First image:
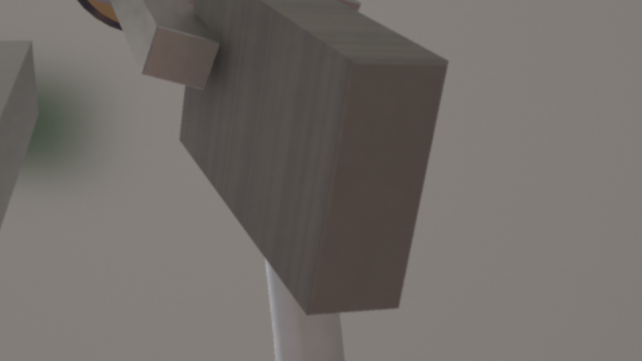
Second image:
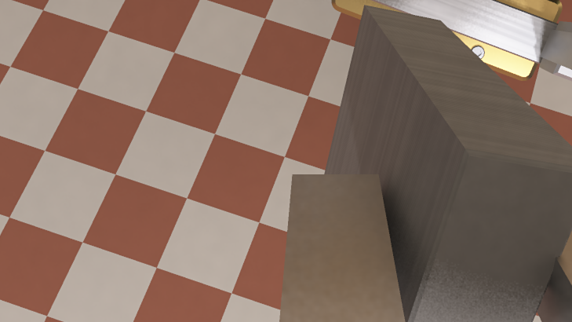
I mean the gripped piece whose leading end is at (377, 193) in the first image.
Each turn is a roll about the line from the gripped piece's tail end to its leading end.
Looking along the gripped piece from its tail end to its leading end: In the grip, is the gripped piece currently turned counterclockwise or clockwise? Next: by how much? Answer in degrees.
Clockwise, 12 degrees
